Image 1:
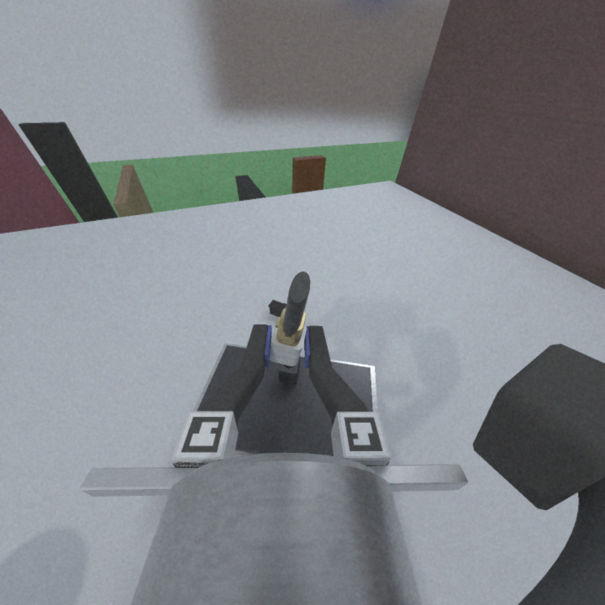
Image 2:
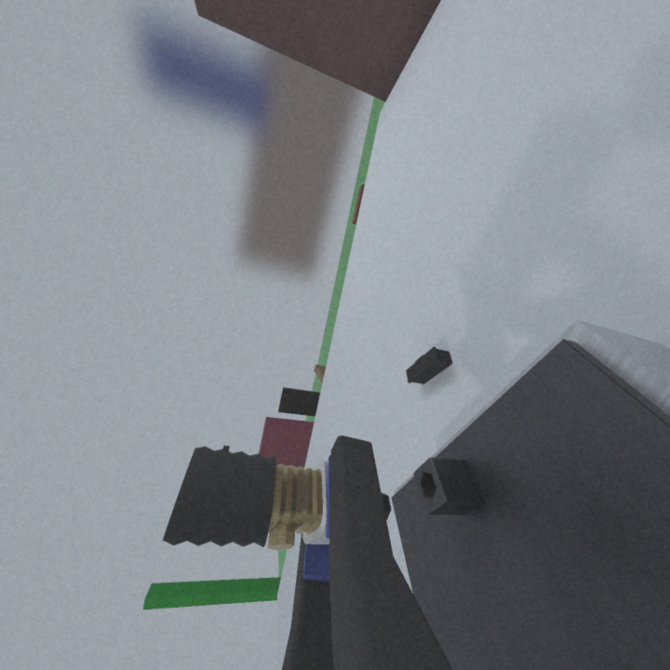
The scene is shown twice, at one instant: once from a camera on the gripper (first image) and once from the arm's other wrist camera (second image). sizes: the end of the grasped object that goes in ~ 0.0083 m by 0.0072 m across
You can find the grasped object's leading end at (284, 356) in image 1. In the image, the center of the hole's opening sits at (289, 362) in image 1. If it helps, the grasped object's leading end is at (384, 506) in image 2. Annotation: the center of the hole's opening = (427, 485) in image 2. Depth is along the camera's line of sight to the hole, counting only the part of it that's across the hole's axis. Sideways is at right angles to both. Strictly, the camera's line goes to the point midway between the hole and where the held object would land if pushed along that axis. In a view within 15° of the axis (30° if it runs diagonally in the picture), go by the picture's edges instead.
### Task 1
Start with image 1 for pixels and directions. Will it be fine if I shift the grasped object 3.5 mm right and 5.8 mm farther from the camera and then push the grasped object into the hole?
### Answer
No. Tilt the grasped object's tail end 8 deg left, pivoting on its leading end. Then make that move, and push it straight in.
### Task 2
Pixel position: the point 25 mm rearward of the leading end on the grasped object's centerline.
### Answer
(289, 334)
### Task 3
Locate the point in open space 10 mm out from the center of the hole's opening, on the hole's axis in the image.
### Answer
(289, 355)
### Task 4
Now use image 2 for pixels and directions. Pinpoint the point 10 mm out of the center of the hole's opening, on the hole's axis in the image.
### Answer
(403, 483)
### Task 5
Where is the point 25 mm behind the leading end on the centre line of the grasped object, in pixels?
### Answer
(315, 500)
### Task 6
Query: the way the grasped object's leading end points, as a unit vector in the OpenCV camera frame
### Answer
[0.90, 0.29, 0.33]
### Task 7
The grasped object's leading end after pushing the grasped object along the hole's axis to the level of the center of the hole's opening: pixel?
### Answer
(431, 507)
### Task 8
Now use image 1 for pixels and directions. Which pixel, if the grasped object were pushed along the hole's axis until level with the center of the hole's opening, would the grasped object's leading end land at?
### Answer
(284, 370)
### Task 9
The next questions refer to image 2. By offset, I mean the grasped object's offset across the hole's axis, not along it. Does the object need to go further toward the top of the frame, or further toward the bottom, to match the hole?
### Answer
Further toward the top
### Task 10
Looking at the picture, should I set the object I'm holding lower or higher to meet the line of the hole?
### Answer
higher
